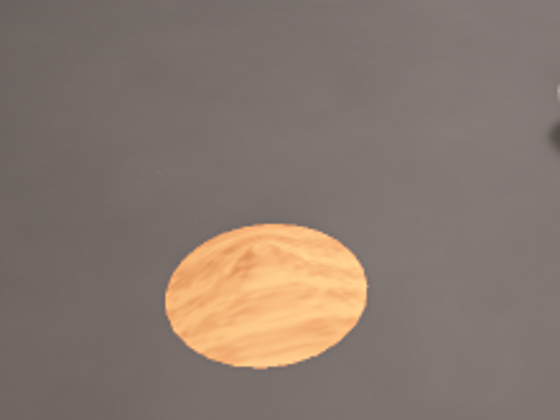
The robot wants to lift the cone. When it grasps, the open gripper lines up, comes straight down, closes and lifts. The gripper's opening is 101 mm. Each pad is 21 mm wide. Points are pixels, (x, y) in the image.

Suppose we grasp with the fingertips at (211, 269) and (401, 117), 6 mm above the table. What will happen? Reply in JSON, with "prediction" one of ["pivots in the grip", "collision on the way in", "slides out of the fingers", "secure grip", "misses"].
{"prediction": "collision on the way in"}
